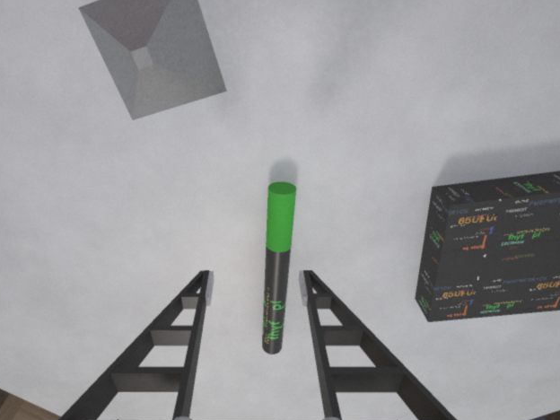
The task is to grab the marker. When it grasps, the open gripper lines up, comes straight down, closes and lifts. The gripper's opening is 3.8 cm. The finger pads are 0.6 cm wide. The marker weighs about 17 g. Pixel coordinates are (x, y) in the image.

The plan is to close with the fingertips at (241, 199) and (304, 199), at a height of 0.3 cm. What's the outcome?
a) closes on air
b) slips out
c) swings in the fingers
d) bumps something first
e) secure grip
e
